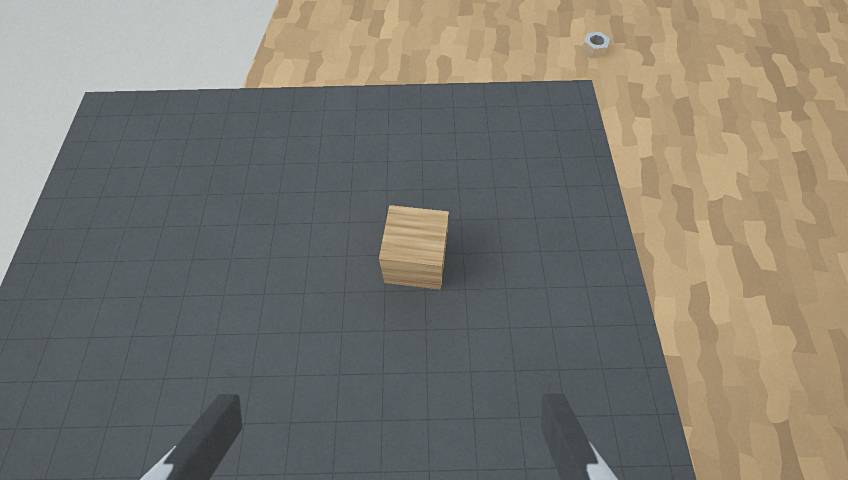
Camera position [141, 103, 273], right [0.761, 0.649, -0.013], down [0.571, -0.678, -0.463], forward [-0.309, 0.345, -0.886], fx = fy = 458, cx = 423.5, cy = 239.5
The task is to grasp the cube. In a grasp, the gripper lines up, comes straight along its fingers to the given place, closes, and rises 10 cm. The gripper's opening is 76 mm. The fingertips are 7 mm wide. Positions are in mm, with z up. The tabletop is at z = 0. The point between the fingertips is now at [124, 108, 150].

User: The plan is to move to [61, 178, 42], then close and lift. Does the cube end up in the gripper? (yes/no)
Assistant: no

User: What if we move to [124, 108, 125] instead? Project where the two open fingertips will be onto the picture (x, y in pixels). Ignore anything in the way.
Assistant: [272, 422] and [523, 421]

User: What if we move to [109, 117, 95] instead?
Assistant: [287, 385] and [488, 384]
